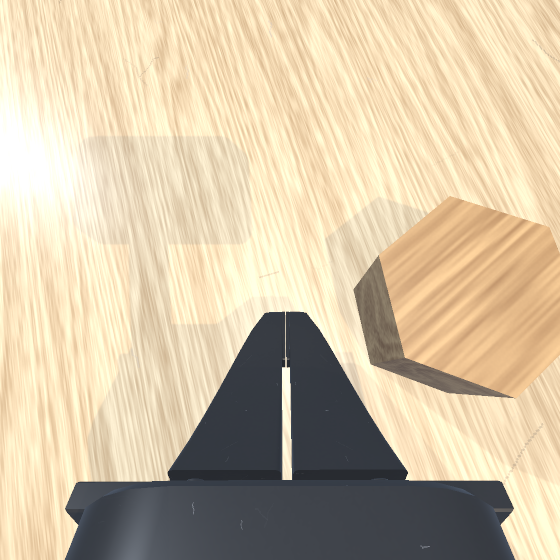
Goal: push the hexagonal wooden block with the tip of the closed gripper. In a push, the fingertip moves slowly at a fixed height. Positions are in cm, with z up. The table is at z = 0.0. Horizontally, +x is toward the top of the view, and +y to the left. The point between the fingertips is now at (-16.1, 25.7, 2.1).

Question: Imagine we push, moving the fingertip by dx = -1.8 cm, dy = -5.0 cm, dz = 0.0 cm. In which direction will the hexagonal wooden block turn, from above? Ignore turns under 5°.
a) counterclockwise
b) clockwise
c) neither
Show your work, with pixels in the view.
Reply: The push goes from (285, 315) to (426, 365).
In the view, it goes mostly right.
The center of mass is at (448, 304).
The push's line passes below the center of mass.
Pushing right, below the center of mass, turns it counterclockwise.
Answer: a
